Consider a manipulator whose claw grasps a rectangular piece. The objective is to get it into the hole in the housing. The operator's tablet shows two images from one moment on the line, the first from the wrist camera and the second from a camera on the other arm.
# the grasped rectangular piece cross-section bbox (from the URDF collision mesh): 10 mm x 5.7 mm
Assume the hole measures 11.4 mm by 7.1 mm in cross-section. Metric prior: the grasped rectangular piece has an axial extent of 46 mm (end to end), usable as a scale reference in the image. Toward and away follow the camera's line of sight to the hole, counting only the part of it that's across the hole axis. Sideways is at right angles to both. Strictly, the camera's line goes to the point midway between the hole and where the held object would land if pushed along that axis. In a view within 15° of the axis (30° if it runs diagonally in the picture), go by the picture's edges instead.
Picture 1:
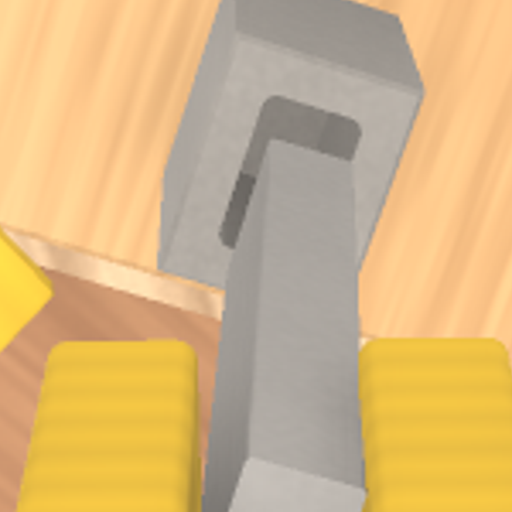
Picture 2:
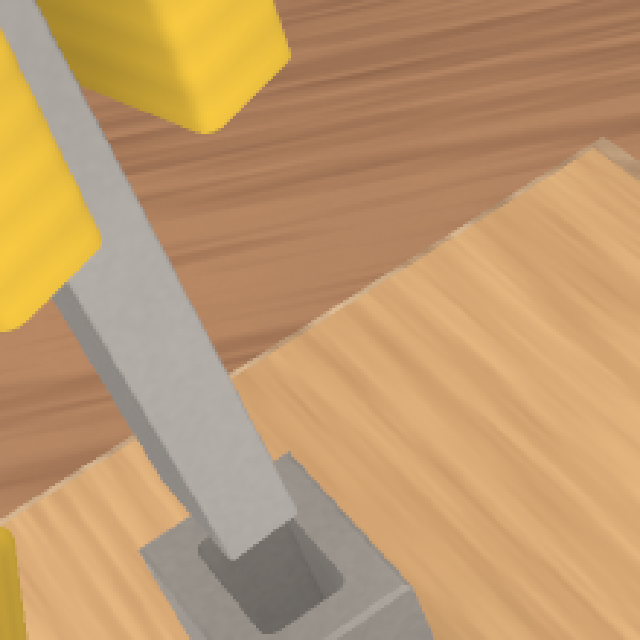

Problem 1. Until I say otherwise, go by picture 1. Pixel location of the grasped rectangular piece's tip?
(289, 219)
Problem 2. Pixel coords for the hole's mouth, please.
(289, 183)
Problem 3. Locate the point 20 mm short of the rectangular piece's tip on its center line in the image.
(284, 342)
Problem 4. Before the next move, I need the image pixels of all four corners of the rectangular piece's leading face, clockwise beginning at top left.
(270, 137), (354, 162), (308, 299), (225, 275)
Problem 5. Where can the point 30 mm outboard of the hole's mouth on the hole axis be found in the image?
(308, 345)
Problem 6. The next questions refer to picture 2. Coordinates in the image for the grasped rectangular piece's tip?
(228, 494)
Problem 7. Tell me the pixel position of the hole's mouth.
(269, 564)
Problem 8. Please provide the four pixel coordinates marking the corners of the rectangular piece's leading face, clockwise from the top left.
(160, 478), (226, 431), (300, 511), (231, 561)
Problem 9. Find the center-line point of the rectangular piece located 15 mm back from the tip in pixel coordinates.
(149, 353)
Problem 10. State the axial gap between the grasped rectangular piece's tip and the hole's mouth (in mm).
8.2
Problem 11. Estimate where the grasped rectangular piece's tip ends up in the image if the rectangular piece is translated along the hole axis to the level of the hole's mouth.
(265, 566)
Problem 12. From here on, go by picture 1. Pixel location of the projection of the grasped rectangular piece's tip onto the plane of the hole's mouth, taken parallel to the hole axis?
(285, 181)
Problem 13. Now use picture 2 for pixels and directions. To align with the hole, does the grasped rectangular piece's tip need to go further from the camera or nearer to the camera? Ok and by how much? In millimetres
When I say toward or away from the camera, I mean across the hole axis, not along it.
0.0 mm
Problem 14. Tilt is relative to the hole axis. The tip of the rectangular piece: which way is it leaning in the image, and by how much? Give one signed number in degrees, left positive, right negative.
-2°
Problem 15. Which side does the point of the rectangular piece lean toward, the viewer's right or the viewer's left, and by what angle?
The viewer's right, 2°
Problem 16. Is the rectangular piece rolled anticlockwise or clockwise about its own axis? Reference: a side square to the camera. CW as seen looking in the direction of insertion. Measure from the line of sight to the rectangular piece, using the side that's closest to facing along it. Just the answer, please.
Anticlockwise
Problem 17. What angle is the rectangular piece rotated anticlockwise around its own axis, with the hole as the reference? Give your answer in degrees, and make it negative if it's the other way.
1
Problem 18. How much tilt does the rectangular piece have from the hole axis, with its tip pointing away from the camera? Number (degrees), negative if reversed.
3
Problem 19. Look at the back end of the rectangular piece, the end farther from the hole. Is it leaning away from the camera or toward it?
Toward it
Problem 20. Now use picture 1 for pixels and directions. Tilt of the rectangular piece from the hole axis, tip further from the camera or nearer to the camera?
Nearer
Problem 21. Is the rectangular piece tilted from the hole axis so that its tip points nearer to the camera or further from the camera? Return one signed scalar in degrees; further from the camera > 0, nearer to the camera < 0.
-2
